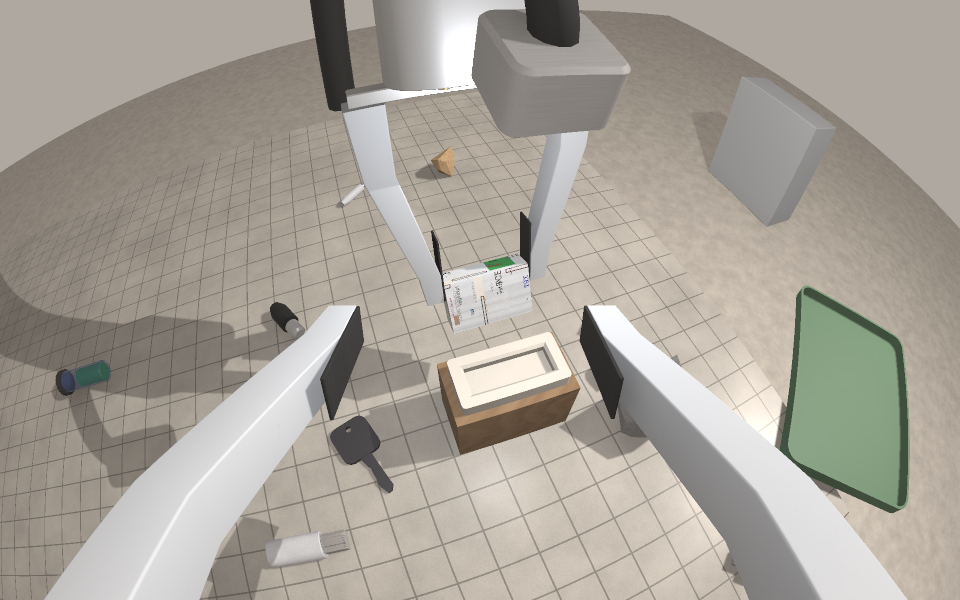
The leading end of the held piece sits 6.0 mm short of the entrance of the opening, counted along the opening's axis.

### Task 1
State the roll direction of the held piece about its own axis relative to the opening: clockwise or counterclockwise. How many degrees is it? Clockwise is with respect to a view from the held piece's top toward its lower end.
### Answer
0°
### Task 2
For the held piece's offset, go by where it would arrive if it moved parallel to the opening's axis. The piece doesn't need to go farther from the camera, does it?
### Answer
No, it doesn't.
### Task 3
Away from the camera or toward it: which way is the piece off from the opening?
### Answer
away
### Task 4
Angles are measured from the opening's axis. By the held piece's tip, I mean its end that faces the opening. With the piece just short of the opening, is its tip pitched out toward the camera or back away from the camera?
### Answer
Out toward the camera
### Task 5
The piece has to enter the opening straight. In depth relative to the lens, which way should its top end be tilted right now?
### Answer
Toward the lens
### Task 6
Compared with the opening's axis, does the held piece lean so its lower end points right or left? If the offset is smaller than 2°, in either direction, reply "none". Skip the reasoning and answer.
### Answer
right
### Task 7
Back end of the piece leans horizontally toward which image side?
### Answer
Left
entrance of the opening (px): (509, 368)
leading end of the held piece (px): (489, 315)
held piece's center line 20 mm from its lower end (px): (485, 285)
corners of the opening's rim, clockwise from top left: (462, 368), (543, 344), (555, 368), (472, 393)
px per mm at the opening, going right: 1.8
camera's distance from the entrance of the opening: 23.9 cm
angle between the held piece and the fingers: 12°
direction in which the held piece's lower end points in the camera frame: [0.14, 0.86, 0.49]
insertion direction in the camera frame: [-0.01, 0.62, 0.78]
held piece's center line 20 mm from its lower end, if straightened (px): (490, 293)
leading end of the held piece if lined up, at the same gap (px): (510, 363)
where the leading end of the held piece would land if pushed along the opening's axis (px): (489, 322)
